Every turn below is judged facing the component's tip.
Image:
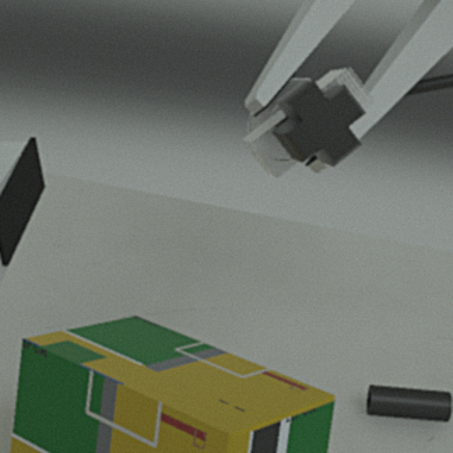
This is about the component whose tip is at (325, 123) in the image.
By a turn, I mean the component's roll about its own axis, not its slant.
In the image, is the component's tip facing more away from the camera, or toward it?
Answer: toward
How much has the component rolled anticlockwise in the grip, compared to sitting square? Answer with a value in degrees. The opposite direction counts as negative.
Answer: -9
